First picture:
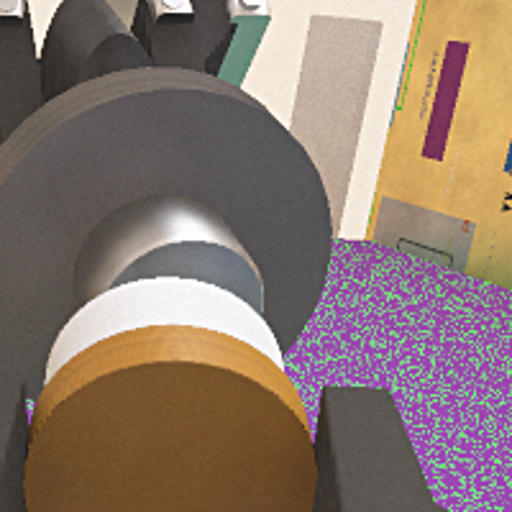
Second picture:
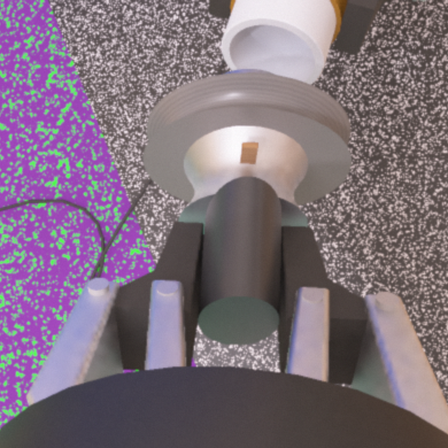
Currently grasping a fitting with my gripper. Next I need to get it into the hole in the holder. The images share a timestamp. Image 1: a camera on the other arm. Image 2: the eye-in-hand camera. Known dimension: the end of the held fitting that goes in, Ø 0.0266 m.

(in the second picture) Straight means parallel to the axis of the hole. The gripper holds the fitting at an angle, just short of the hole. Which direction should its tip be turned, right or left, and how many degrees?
Right, 13.3 degrees

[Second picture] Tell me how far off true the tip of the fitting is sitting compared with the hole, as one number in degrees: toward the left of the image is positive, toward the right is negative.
13.3°

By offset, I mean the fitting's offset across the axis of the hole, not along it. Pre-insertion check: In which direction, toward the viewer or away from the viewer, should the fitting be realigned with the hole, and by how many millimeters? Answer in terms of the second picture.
Away from the viewer, 1 mm

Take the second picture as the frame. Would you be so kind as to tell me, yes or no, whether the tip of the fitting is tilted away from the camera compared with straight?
Yes

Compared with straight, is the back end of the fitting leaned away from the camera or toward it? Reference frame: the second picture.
Toward the camera

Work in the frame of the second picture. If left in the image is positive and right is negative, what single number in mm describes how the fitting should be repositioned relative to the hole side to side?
-3 mm
